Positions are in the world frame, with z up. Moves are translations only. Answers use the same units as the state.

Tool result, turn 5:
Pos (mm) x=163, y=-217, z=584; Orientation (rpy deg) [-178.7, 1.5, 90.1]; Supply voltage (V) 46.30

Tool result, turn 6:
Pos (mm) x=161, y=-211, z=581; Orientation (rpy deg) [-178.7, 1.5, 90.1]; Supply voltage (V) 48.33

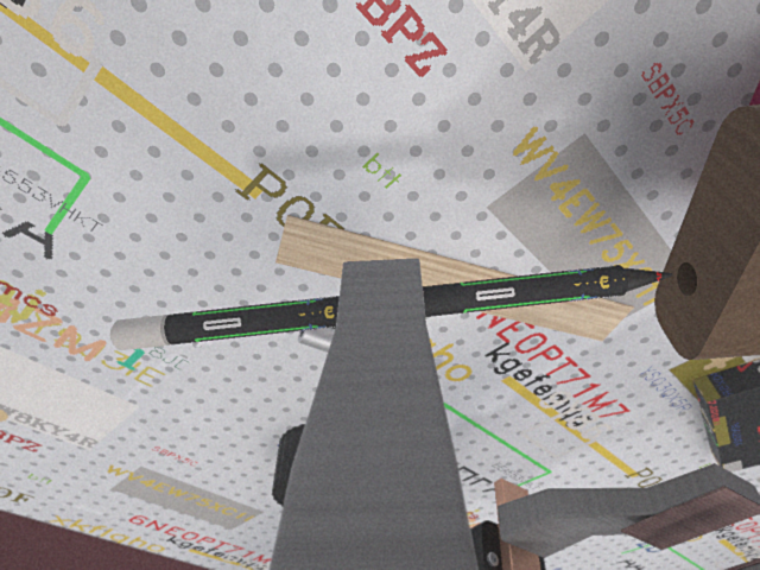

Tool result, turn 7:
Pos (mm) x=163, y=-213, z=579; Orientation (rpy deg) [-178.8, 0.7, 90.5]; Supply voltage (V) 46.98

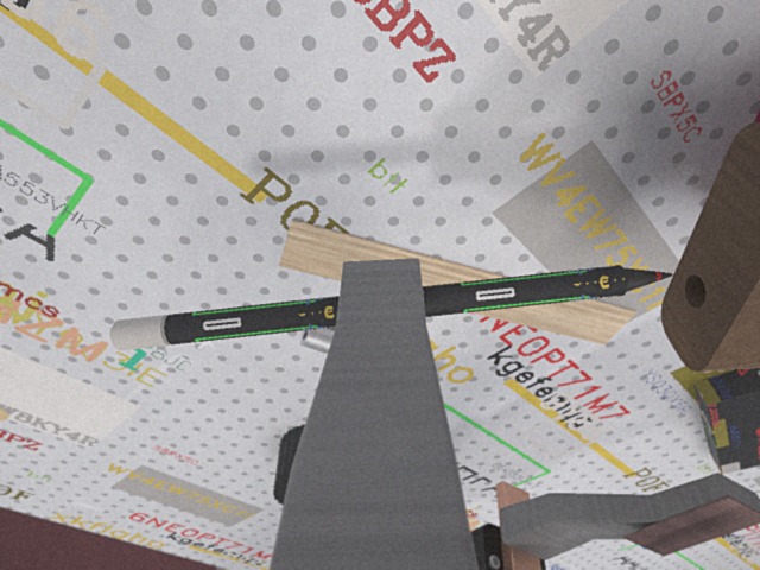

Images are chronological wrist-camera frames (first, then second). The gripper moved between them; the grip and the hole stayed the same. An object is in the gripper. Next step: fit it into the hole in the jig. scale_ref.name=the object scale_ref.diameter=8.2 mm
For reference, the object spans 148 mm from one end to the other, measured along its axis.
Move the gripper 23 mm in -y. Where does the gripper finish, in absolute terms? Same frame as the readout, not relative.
x=163, y=-236, z=579

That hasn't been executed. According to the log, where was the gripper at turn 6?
x=161, y=-211, z=581
